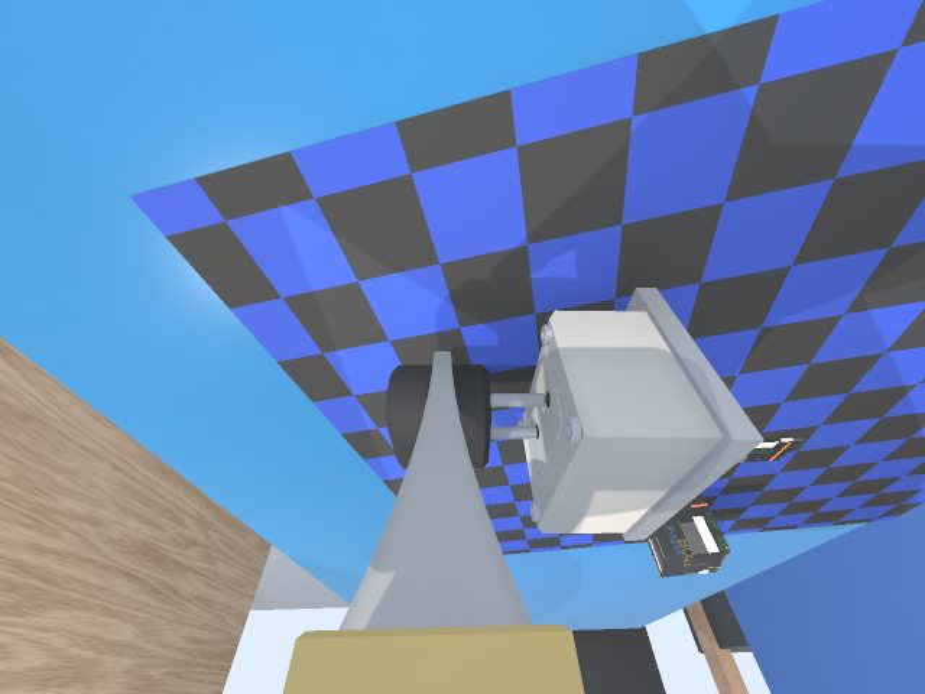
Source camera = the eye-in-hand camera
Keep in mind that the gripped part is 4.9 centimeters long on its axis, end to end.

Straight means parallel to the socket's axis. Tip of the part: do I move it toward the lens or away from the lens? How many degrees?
Away from the lens, 3°
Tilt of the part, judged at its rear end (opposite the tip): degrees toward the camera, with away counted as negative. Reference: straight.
-3°
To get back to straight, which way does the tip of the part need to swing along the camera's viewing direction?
Away from the camera
